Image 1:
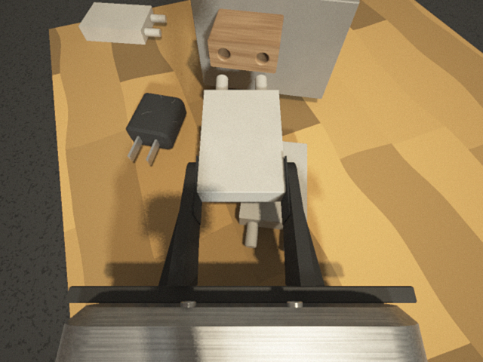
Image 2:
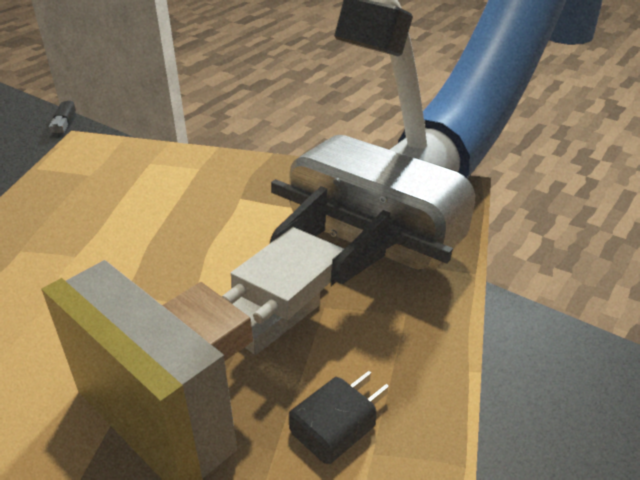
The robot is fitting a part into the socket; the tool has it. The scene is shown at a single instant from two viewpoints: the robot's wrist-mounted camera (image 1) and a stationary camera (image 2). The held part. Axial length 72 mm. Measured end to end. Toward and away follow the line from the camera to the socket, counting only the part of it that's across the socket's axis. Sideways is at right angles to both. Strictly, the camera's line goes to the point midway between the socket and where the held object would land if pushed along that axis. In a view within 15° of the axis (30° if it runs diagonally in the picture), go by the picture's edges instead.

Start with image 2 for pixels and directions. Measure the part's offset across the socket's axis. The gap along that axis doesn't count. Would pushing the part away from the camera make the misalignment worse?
Yes

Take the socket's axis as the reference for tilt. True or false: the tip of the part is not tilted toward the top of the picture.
True

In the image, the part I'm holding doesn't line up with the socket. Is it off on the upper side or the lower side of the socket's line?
lower

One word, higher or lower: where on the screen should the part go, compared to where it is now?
higher

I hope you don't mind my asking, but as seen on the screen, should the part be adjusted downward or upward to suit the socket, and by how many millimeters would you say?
Upward, 3.8 mm

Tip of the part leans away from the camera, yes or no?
No

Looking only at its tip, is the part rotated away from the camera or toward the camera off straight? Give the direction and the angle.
Toward the camera, 9°

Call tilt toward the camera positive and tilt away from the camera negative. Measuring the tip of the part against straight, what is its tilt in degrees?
+9°
